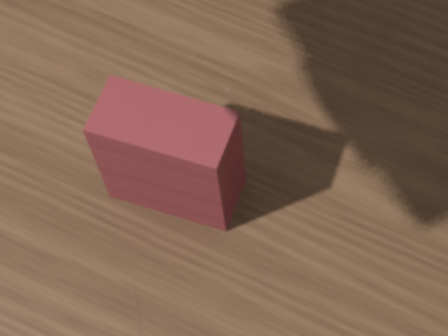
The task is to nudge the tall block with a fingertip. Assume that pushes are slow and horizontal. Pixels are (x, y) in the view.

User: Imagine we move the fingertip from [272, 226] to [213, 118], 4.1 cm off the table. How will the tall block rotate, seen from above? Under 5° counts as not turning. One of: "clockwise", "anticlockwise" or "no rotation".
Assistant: anticlockwise
